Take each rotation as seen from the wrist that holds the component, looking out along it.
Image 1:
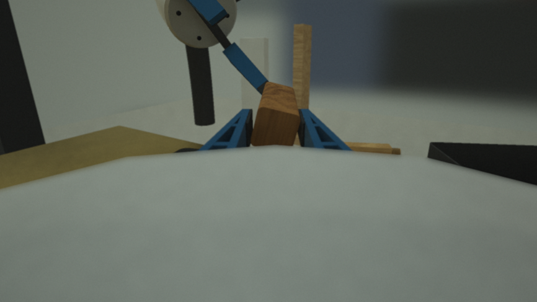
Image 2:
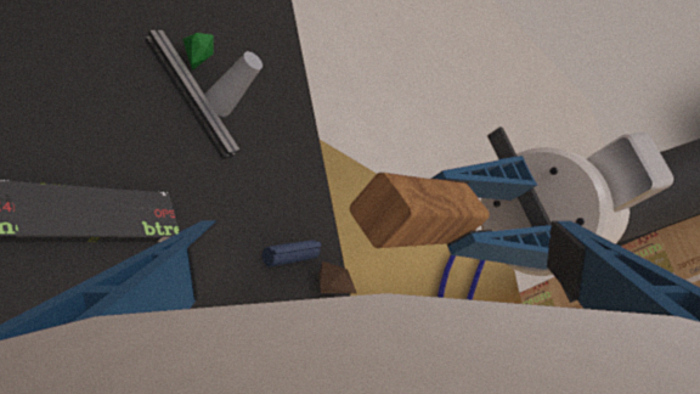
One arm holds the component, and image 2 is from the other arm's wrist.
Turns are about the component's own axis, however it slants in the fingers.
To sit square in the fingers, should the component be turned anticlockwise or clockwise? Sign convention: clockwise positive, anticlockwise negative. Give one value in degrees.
-13.7
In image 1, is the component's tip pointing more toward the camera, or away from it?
Away
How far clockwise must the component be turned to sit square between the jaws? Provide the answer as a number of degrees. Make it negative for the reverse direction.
-13.7
